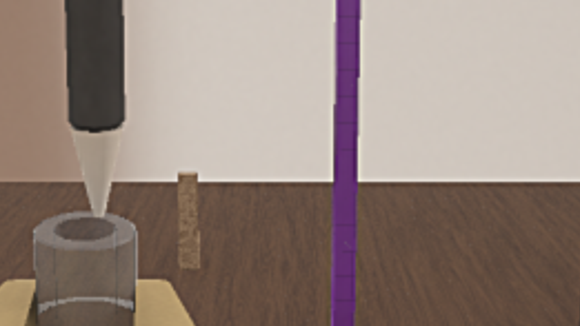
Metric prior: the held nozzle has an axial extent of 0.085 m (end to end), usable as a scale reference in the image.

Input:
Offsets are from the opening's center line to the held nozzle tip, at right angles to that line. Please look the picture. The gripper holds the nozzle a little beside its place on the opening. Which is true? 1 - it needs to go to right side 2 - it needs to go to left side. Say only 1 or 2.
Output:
2
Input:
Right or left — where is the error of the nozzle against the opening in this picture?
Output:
Right
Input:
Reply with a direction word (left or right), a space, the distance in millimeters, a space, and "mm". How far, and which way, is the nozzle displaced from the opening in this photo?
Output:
right 2 mm
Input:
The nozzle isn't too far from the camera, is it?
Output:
Yes, it is.
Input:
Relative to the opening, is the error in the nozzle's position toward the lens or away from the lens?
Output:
Away from the lens
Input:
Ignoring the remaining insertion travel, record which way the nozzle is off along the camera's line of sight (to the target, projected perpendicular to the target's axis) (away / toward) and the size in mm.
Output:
Away, 5 mm
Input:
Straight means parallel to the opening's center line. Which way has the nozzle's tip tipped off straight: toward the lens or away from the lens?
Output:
Toward the lens, by 4°.
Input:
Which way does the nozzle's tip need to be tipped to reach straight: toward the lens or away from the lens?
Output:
Away from the lens, by 4°.
